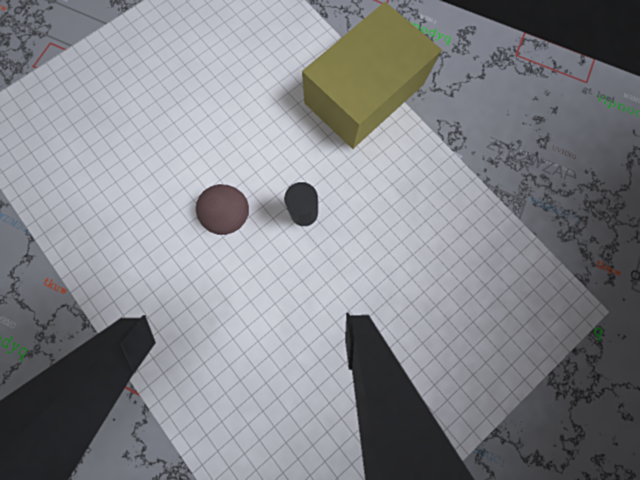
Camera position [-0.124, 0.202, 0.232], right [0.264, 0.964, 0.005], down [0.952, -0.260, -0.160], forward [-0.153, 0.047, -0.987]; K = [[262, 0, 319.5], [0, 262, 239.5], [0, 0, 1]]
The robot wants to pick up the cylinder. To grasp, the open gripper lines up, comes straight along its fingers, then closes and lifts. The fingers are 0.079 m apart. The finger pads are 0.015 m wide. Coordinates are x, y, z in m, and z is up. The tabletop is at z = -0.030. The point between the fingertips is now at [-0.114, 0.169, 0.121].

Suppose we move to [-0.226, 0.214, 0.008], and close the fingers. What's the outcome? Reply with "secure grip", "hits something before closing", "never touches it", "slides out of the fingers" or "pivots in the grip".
slides out of the fingers

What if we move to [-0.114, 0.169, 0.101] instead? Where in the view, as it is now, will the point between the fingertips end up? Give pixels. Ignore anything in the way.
[259, 320]

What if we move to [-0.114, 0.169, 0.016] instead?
[282, 305]

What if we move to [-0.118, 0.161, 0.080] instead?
[251, 313]

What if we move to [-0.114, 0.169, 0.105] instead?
[257, 322]
